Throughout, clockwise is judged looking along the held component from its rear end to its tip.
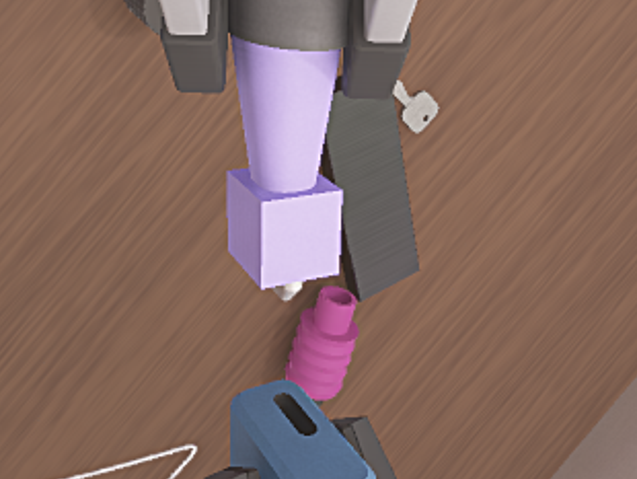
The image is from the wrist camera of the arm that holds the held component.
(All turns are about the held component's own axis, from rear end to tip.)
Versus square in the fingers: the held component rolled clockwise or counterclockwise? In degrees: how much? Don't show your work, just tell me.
Counterclockwise, 24.5 deg
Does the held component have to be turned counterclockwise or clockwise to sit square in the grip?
Clockwise
